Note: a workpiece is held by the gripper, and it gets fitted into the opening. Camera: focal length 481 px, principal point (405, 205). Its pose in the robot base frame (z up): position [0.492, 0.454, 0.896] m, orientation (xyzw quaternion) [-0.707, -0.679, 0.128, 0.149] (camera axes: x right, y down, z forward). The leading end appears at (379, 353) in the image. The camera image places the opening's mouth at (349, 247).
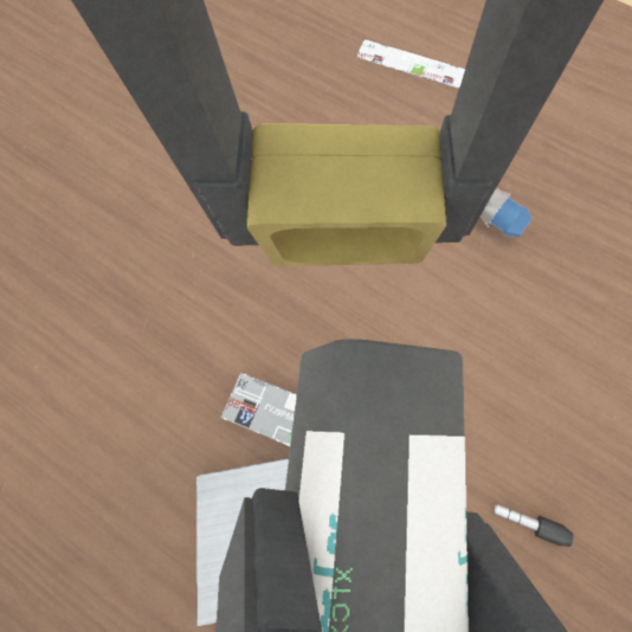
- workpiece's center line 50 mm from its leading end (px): (366, 605)
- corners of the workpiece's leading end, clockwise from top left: (299, 354), (344, 336), (468, 352), (405, 364)
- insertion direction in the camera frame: [-0.04, -0.95, 0.32]
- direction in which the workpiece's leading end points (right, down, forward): [0.03, -0.90, 0.43]
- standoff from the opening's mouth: 26.4 mm
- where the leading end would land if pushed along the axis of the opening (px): (377, 250)

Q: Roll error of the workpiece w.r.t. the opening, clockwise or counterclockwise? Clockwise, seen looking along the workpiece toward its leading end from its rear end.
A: clockwise

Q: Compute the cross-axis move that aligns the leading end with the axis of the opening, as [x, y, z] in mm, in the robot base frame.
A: [0.3, -7.1, 3.9]

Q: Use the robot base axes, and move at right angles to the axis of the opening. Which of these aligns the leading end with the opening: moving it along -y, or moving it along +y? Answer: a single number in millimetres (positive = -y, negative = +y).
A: 7.1

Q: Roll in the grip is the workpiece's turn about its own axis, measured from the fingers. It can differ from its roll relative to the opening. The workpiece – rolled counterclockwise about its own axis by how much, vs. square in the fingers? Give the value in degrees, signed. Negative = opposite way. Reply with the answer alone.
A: -4

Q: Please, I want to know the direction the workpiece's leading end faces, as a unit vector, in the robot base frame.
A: [-1.00, 0.08, -0.05]

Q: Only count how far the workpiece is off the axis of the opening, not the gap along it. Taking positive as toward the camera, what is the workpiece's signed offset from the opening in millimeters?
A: -3.5 mm

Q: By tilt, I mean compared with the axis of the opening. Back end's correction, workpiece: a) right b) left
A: a

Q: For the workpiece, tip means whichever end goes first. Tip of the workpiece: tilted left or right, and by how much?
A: Right by 5°

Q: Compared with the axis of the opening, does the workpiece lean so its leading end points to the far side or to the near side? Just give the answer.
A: far side

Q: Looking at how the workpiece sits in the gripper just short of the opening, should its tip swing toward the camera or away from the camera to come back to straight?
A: Its tip should swing 6° toward the camera.

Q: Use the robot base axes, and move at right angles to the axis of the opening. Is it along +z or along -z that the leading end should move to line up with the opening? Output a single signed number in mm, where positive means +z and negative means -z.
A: 3.9
